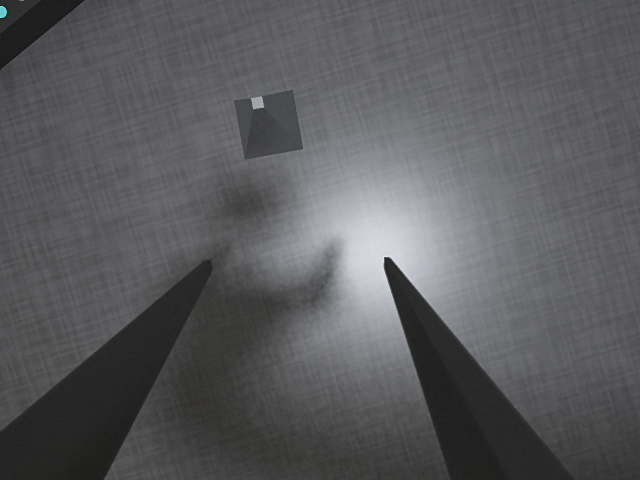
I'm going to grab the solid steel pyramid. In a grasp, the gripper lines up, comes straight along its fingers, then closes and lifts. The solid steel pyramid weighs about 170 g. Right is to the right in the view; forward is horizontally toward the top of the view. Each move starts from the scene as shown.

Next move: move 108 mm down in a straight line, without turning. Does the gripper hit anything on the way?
Yes.

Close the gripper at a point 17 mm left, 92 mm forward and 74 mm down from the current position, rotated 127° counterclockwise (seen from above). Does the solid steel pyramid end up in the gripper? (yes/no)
no
